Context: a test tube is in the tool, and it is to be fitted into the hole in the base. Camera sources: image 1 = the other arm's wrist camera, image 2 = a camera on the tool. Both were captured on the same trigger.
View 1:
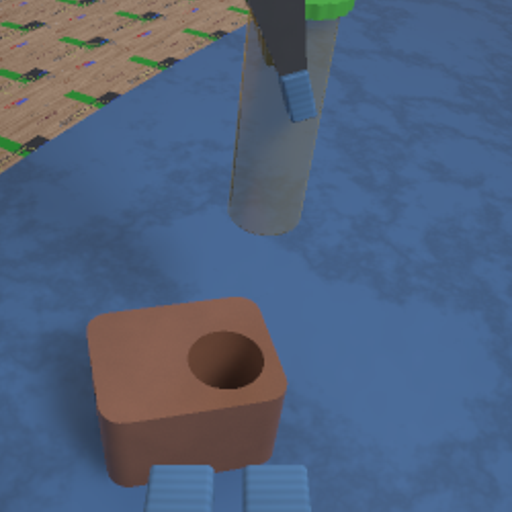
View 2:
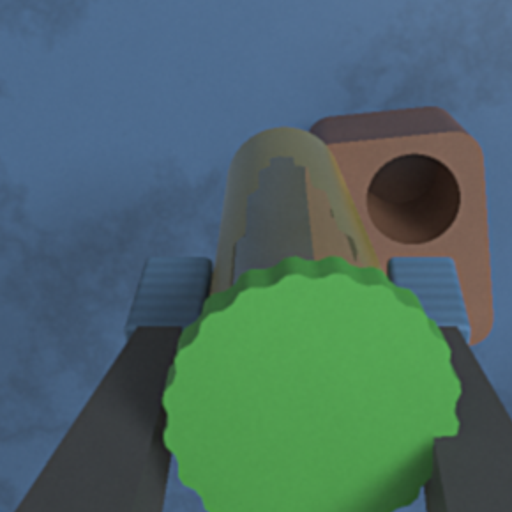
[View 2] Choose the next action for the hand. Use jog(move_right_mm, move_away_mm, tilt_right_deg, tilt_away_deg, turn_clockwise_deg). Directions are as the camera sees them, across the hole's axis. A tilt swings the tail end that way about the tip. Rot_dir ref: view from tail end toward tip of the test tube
jog(35.3, 24.7, -5, -1, 0)
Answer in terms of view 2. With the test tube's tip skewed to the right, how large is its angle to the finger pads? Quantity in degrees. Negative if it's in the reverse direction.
-4.9
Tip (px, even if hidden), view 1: (264, 212)
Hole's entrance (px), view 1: (225, 359)
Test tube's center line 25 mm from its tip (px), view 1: (271, 162)
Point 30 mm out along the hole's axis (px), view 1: (231, 304)
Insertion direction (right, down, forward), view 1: [-0.09, 0.68, 0.72]
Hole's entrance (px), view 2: (413, 199)
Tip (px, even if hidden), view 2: (283, 181)
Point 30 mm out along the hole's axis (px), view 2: (428, 232)
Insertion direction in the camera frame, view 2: [0.00, -0.18, 0.98]
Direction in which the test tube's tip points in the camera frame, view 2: [-0.09, -0.19, 0.98]
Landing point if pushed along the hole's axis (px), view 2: (289, 144)
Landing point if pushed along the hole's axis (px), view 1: (254, 288)
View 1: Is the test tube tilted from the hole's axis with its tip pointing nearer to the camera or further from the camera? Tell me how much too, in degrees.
4.8 degrees further
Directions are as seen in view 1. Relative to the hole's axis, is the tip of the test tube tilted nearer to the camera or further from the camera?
Further
